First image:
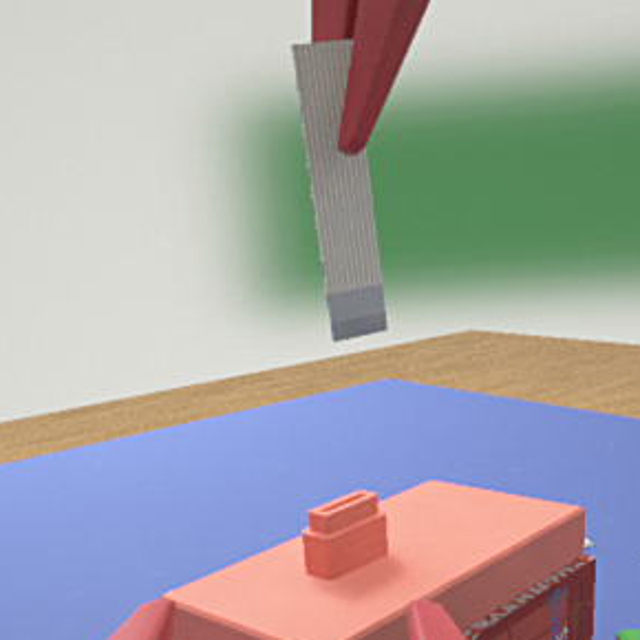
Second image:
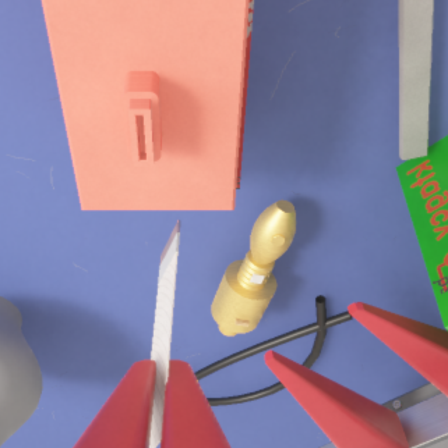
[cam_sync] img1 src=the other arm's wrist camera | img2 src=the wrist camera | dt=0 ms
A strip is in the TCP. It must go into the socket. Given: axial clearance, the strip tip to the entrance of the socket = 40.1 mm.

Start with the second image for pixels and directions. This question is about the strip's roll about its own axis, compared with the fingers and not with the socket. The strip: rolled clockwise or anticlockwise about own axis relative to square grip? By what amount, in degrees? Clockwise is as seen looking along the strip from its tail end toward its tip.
clockwise, 21°
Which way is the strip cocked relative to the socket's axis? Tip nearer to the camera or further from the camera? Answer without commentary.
nearer
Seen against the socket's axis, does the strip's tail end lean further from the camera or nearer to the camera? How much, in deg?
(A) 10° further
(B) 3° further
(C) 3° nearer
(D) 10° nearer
B
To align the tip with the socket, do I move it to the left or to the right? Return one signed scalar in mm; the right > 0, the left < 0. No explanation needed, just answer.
-9
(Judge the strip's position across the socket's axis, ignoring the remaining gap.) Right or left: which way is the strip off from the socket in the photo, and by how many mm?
Right, 9 mm
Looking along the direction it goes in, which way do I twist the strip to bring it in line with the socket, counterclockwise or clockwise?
Twist it 21° counterclockwise.
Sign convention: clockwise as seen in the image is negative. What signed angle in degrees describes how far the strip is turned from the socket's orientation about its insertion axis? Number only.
-21
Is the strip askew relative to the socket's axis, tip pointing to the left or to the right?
right
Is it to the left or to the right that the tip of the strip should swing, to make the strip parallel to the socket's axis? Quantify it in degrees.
left, 2°
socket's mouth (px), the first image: x=343, y=502
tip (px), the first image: x=360, y=336
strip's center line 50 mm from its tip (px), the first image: x=327, y=81
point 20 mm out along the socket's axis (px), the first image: x=337, y=421
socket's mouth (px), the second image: x=141, y=139
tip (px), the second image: x=170, y=238
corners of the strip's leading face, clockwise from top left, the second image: x=178, y=219, x=180, y=220, x=163, y=255, x=160, y=254
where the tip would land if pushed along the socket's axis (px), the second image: x=173, y=139
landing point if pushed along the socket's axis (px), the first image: x=371, y=508
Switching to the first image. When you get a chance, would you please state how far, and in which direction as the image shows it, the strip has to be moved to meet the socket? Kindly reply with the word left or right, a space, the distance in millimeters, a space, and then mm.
left 7 mm
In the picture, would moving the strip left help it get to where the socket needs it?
Yes
